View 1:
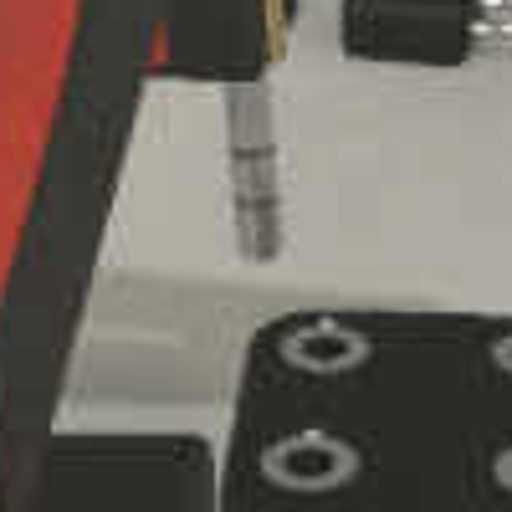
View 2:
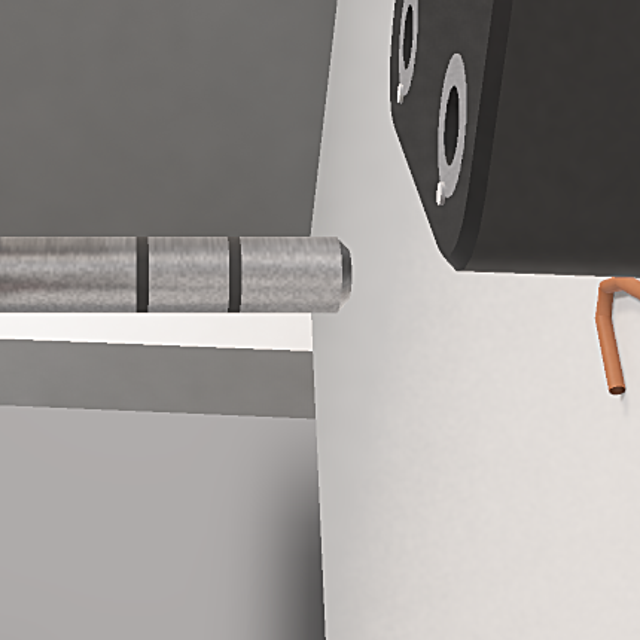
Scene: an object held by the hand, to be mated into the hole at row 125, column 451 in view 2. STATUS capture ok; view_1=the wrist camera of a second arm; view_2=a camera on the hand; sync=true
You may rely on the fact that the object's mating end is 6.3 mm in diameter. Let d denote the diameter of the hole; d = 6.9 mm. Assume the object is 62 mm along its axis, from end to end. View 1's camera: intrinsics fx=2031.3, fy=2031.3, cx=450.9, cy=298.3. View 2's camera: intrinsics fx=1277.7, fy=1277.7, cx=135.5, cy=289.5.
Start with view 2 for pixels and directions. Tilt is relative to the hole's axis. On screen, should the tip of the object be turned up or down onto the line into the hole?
down

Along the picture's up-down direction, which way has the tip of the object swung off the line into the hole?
Upward
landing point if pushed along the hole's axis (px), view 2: (455, 279)
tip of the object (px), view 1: (262, 256)
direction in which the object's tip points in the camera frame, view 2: [1.00, 0.00, 0.00]

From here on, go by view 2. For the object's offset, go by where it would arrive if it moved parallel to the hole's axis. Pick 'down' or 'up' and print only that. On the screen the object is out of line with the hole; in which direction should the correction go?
up

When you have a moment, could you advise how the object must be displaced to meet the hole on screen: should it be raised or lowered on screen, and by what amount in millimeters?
Raised, 12.8 mm
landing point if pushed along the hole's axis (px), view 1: (263, 310)
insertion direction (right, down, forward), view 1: [-0.03, 0.88, 0.48]
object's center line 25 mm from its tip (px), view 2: (45, 275)
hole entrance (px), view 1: (324, 348)
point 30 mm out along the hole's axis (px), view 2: (103, 115)
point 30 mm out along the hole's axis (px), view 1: (324, 151)

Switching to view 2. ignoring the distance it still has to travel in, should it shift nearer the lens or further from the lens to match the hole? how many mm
further from the lens, 5.2 mm

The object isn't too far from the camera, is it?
No, it isn't.
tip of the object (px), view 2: (347, 275)
